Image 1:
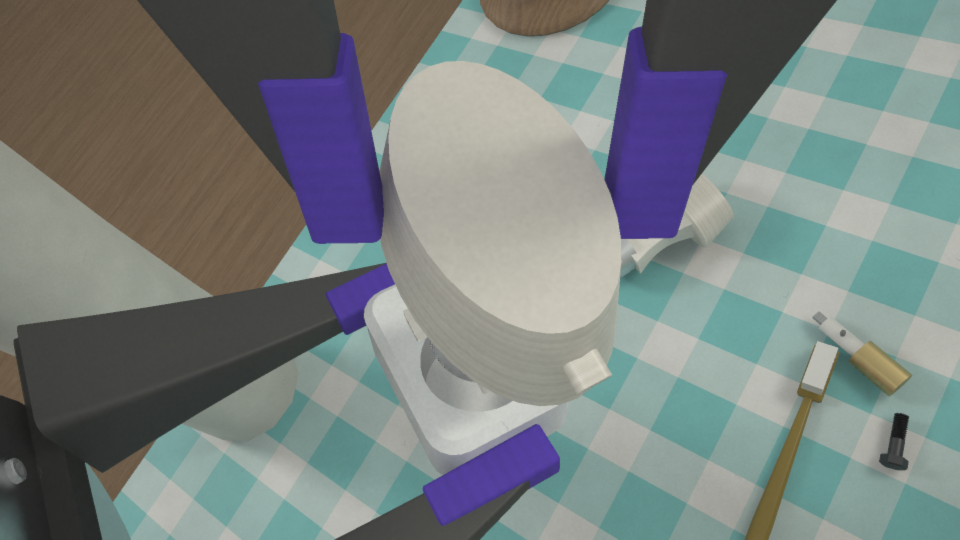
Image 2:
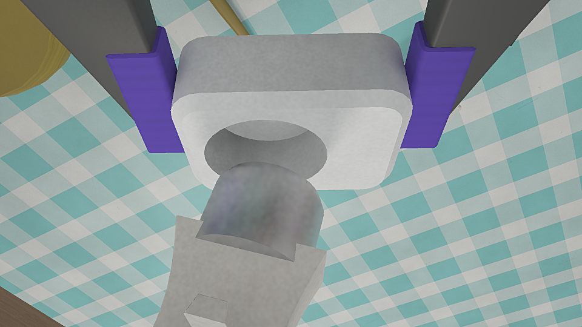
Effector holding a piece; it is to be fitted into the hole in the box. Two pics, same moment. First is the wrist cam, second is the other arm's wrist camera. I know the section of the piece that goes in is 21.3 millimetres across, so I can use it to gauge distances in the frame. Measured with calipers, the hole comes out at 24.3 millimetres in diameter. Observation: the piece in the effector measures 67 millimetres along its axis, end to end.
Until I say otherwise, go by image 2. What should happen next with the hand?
Swing the piece's back end 15.8 degrees to the right and 3.6 degrees further from the camera, pivoting on its leading end. Shift the piece 1.3 mm to the left and 1.5 mm nearer to the camera. Then push it straight in.
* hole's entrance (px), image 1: (477, 358)
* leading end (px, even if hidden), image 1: (481, 333)
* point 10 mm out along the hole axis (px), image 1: (476, 333)
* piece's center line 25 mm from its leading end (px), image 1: (486, 296)
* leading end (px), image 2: (272, 192)
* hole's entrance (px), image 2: (266, 157)
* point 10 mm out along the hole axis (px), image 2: (265, 202)
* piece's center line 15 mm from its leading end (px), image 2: (248, 262)
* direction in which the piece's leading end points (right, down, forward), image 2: [0.25, -0.77, 0.58]
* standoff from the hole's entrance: 7.1 mm
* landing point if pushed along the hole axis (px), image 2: (272, 161)
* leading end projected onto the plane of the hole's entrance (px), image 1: (481, 350)
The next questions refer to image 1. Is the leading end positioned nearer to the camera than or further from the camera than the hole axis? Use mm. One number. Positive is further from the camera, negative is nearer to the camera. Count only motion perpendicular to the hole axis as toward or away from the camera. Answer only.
1.8
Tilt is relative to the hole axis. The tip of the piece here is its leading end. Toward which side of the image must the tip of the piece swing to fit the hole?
Right
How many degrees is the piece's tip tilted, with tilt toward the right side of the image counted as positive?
-2.7°
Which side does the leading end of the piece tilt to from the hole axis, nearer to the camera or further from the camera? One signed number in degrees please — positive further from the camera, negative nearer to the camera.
15.9
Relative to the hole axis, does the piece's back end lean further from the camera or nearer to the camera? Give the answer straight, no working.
nearer
